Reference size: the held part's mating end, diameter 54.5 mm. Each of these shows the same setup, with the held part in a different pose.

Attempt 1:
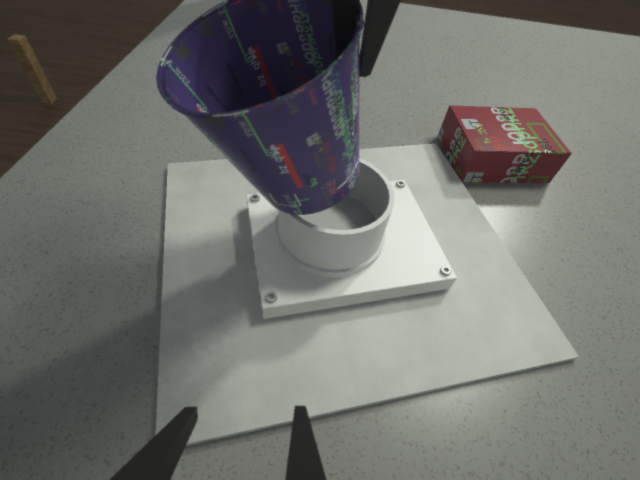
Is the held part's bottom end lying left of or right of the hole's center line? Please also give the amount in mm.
16.0 mm left
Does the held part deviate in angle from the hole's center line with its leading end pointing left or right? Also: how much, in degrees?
18° right
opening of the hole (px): (336, 189)
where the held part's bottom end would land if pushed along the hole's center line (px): (308, 186)
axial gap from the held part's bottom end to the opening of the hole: 9.6 mm

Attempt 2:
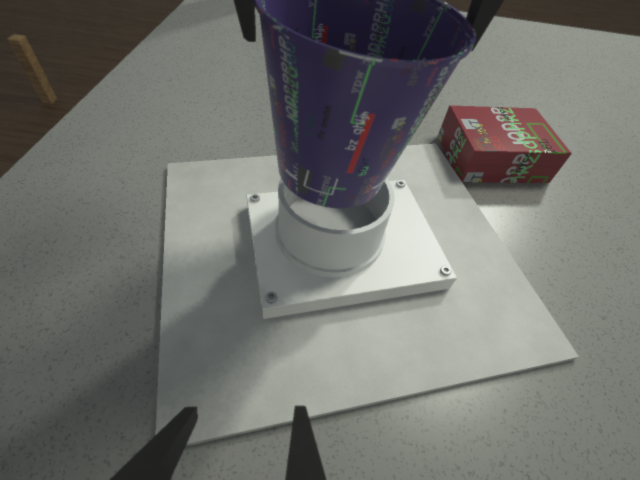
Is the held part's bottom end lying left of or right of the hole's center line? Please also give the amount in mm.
4.9 mm left
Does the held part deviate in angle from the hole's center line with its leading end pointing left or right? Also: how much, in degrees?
4° left
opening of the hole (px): (336, 189)
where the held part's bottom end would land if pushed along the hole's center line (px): (327, 194)
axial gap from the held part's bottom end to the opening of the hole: 17.2 mm

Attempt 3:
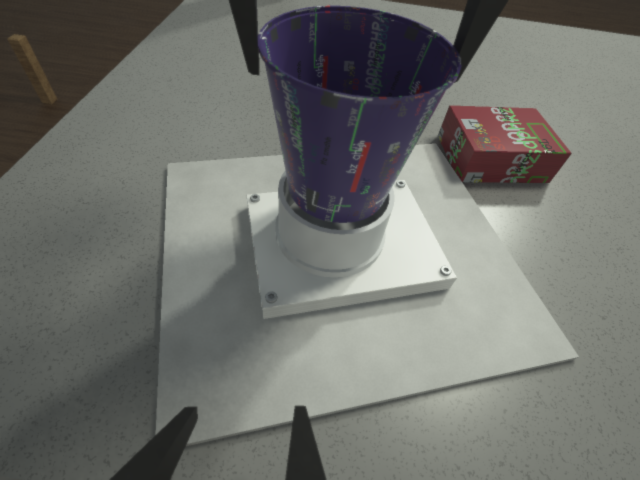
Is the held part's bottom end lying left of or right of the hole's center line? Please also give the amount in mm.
0.0 mm
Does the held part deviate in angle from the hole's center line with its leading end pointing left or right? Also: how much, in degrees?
0°
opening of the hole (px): (336, 189)
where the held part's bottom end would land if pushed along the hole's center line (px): (336, 189)
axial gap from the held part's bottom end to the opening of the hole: 2.2 mm
